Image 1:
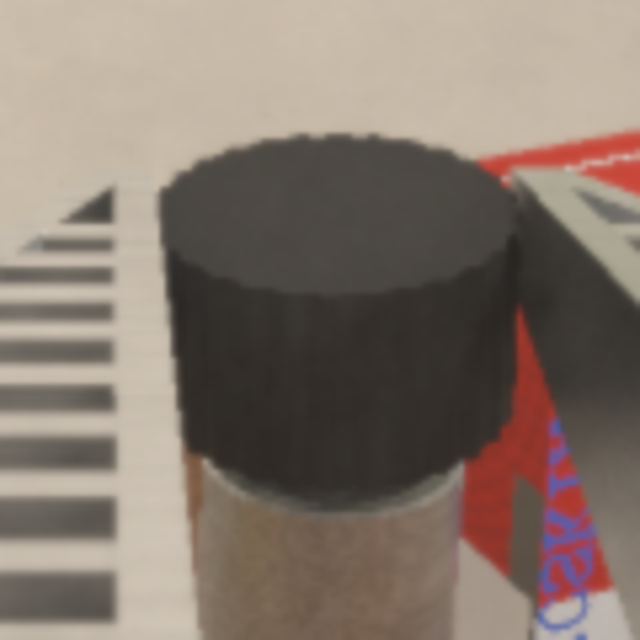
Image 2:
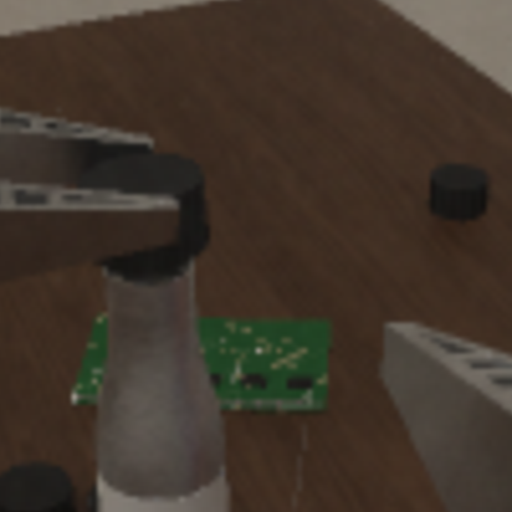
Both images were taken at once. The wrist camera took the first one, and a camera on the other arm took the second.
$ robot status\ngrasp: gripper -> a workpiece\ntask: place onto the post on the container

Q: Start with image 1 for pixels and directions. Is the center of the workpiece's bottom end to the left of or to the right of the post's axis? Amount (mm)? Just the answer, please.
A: 0 mm
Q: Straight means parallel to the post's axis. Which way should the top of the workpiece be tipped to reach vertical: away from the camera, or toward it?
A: away
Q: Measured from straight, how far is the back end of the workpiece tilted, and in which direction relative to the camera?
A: 3°, toward the camera
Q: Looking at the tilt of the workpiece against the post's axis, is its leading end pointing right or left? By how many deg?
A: Right, 2 deg
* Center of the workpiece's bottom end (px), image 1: [335, 396]
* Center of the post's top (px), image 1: [332, 449]
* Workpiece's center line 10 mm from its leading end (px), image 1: [335, 253]
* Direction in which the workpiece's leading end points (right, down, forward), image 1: [0.04, 0.90, 0.44]
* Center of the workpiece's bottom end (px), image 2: [148, 243]
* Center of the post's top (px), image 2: [148, 261]
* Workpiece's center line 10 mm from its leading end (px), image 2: [142, 193]
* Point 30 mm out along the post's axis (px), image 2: [137, 107]
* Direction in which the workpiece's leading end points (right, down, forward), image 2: [0.14, 0.85, 0.51]
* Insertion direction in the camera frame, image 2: [0.09, 0.84, 0.54]
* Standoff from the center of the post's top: 4 mm
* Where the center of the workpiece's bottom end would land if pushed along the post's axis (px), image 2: [149, 261]
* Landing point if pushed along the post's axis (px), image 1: [333, 447]
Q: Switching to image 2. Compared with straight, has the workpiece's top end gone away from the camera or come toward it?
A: Away
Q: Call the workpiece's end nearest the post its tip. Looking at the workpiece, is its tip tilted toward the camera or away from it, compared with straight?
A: toward
